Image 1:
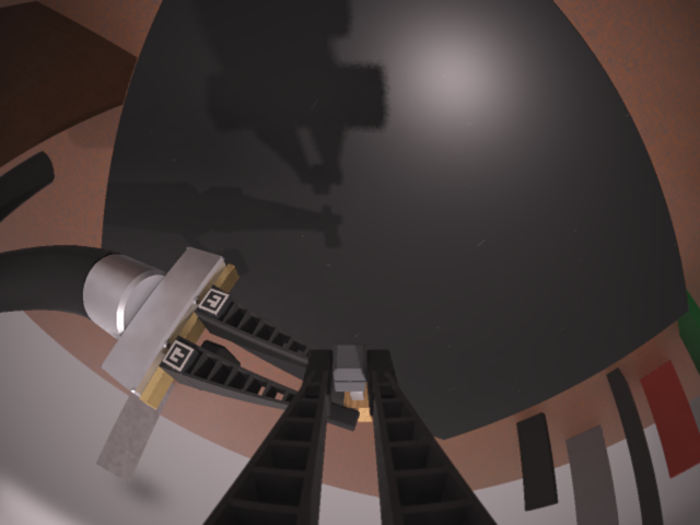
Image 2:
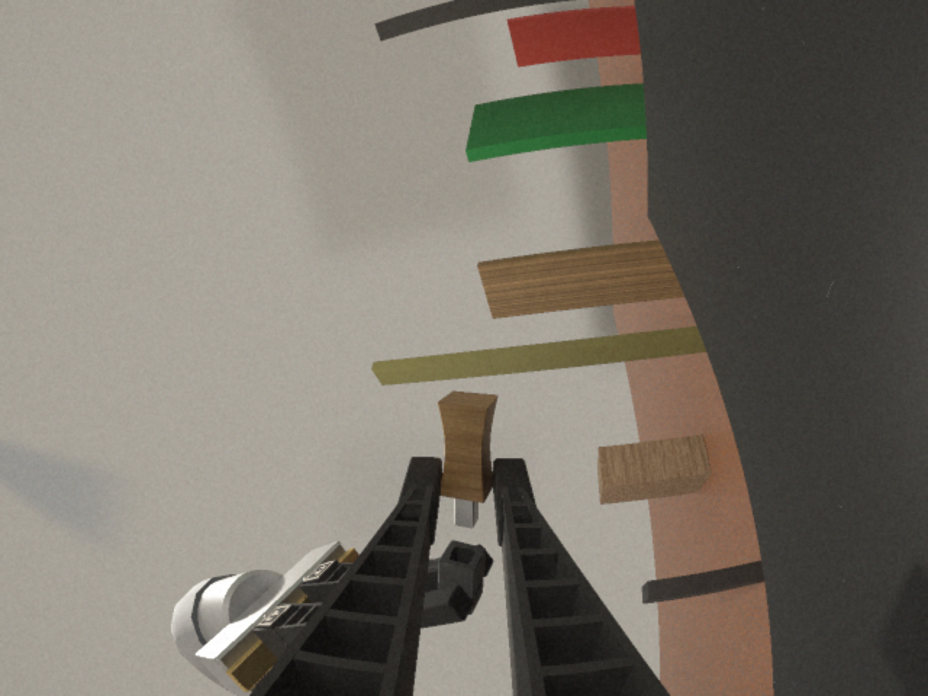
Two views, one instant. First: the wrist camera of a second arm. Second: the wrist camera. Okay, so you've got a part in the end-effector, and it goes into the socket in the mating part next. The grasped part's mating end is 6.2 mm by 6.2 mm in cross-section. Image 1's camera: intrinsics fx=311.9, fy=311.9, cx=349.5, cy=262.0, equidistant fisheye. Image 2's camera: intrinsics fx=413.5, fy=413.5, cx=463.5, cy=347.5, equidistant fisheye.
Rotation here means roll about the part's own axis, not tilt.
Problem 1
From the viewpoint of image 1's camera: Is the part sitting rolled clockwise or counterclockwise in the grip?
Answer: Counterclockwise

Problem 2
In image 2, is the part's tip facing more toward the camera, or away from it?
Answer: Away

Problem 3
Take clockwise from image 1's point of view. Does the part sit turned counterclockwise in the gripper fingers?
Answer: Yes

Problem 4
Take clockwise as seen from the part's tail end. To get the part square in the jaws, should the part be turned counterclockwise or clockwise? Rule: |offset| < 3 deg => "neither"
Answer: Counterclockwise

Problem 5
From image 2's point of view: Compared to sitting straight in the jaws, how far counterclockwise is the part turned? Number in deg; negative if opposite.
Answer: -16.6
